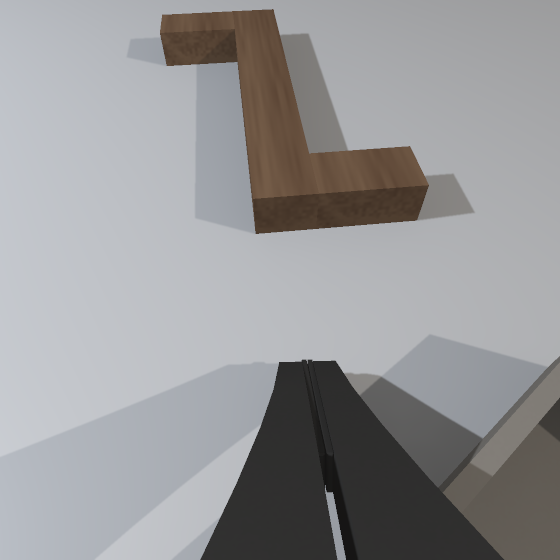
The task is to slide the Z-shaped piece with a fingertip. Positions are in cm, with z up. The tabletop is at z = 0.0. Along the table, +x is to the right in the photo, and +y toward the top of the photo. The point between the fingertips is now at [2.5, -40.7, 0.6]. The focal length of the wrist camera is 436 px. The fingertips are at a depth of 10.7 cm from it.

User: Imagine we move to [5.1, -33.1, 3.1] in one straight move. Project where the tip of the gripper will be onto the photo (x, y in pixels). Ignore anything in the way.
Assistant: [384, 107]

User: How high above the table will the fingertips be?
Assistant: 3.1 cm

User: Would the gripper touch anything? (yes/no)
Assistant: no

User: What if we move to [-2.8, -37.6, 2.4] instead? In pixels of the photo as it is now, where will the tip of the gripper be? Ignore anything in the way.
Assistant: [97, 232]

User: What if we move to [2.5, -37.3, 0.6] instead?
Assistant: [302, 267]

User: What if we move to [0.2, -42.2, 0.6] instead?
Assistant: [204, 435]

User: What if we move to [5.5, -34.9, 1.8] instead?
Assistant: [397, 182]
